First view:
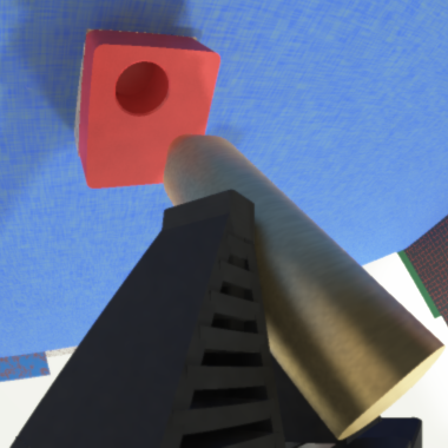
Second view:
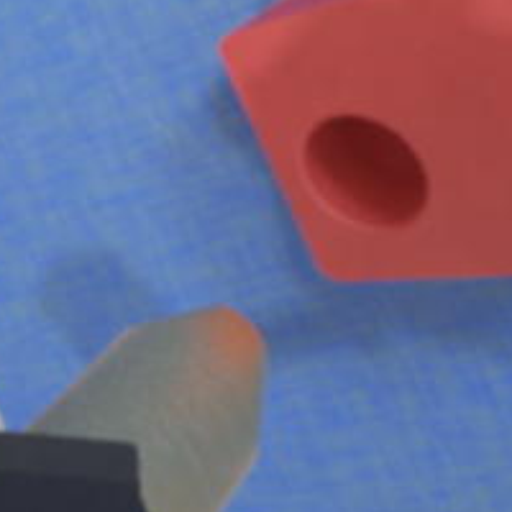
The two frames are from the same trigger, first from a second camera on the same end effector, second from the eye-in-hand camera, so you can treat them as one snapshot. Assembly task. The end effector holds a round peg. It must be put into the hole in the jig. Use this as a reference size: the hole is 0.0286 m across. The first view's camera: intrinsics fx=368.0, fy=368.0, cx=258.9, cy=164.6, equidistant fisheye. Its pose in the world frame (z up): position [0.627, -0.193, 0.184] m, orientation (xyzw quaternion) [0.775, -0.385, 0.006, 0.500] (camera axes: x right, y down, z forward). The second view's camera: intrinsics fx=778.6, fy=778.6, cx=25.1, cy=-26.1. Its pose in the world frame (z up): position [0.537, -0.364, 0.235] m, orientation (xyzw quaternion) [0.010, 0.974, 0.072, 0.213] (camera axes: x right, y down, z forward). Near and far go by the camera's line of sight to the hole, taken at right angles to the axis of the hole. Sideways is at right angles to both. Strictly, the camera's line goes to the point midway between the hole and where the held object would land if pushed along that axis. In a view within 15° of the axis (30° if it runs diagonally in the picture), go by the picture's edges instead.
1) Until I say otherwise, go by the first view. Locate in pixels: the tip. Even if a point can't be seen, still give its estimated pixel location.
[184, 151]

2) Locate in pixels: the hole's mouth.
[142, 88]

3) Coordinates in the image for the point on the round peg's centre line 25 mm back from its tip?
[213, 186]

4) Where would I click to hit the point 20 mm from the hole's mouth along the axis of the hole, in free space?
[153, 103]

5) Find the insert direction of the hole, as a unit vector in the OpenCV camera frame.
[-0.51, -0.51, 0.70]

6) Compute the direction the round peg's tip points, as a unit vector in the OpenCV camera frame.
[-0.51, -0.47, 0.72]

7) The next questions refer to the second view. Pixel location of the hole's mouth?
[359, 173]

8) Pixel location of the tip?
[232, 339]

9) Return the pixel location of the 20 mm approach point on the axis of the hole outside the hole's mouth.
[326, 213]

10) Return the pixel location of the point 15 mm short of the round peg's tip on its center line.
[186, 394]

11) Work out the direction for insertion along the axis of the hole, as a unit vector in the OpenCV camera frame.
[0.67, -0.27, 0.69]

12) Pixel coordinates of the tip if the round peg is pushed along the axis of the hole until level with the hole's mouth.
[364, 177]

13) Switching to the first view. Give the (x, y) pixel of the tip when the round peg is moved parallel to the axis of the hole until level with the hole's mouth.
[140, 90]

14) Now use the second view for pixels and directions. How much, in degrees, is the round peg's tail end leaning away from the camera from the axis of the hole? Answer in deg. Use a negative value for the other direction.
+2.2

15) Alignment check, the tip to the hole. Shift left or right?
Left

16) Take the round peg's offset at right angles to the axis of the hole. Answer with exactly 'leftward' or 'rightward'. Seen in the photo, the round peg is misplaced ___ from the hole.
rightward
